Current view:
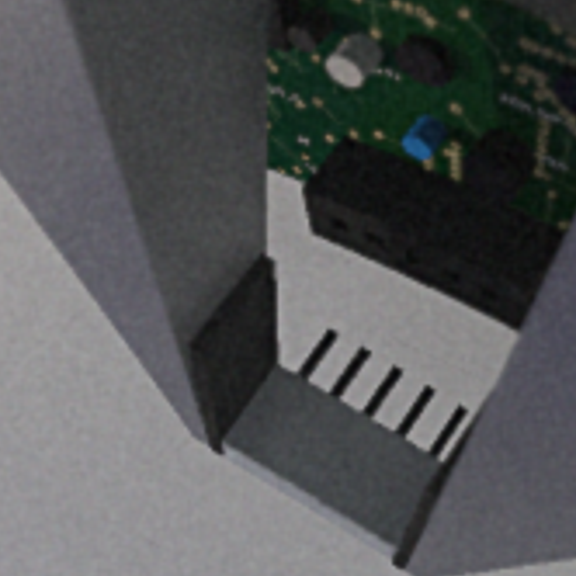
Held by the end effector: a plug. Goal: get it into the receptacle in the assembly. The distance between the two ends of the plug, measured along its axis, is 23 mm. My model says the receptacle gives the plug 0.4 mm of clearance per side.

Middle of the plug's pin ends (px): (398, 369)
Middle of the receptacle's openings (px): (412, 258)
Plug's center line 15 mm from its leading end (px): (338, 456)
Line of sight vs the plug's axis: 67.3 degrees
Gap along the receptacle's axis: 6.1 mm
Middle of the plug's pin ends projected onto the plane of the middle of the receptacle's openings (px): (421, 336)
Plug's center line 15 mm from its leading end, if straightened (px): (338, 456)
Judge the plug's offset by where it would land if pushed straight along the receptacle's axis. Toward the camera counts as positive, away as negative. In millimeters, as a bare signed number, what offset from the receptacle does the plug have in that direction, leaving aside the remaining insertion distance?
-17.5
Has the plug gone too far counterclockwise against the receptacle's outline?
No
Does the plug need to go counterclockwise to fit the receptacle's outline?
Yes
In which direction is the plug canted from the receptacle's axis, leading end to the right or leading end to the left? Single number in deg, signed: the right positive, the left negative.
0.0
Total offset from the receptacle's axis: 18.7 mm
